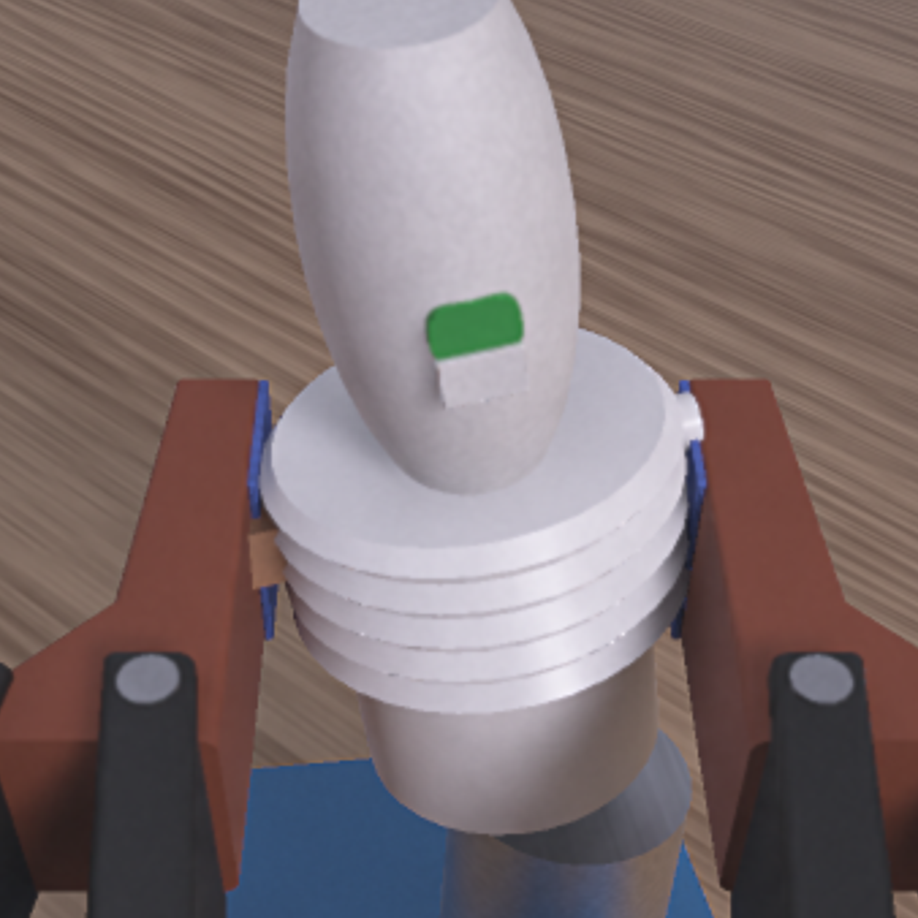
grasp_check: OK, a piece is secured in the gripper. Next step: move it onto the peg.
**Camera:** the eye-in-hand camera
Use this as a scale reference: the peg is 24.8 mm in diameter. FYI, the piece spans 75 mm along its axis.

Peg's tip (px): (571, 773)
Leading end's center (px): (513, 724)
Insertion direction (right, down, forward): [-0.05, 0.80, 0.59]
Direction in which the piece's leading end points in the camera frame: [0.14, 0.78, 0.61]
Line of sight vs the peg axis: 45°
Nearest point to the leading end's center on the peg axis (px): (577, 733)
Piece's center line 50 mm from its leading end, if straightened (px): (564, 283)
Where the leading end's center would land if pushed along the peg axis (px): (508, 764)

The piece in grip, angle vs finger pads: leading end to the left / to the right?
Right

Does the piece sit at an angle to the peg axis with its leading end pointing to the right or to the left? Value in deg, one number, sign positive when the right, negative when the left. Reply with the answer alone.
+11

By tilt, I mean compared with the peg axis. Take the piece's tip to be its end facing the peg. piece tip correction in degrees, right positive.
-11

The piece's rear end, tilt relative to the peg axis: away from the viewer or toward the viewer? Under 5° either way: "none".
none

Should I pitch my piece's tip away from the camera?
No.
